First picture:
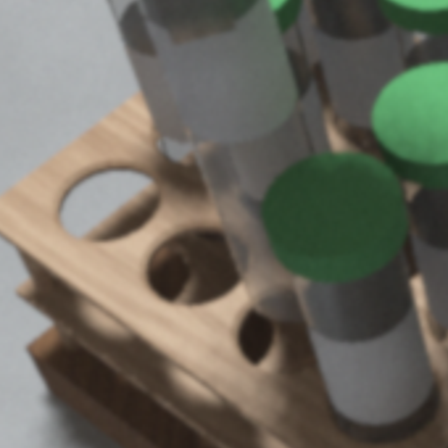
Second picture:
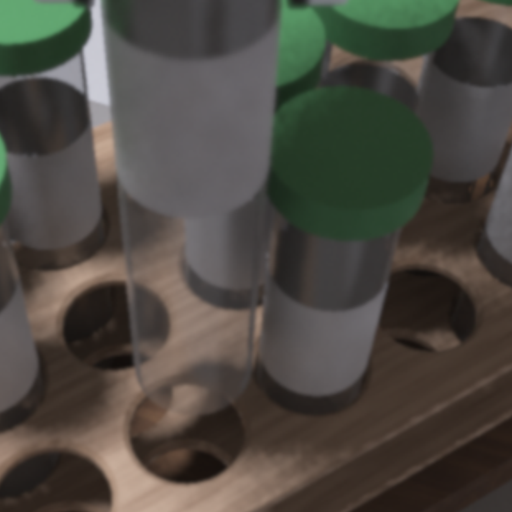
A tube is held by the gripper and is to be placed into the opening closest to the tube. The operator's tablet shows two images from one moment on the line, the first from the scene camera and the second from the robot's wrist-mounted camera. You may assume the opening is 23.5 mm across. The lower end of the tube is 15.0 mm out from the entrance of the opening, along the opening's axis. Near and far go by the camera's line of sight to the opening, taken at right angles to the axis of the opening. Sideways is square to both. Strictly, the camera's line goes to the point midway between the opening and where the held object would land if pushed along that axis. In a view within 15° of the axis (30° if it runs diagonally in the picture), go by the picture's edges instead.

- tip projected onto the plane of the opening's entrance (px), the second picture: (193, 405)
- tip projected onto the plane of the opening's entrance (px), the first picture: (312, 325)
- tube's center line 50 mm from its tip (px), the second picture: (192, 195)
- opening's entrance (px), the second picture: (187, 428)
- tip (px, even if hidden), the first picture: (299, 284)

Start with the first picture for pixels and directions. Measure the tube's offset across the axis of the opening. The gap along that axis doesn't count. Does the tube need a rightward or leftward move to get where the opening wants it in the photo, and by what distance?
Leftward, 5.2 mm

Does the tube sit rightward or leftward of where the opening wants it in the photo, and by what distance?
Rightward, 5.2 mm
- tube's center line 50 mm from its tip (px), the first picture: (247, 128)
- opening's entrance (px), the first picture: (288, 327)
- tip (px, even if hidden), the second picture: (193, 366)
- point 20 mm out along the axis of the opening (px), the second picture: (186, 376)
